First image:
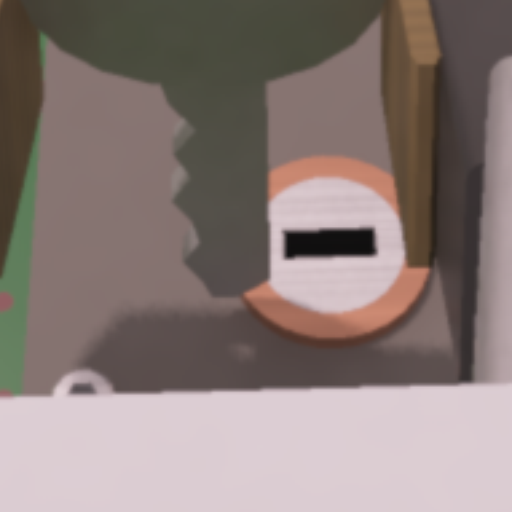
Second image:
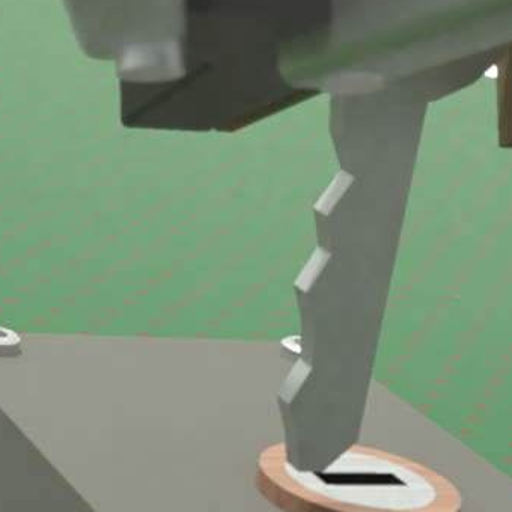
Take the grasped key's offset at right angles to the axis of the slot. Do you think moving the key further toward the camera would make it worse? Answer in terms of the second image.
Yes

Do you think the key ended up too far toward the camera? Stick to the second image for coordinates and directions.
Yes

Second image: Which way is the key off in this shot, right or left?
It's off to the left.

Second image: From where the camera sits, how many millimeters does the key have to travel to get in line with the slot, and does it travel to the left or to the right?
5.1 mm, to the right
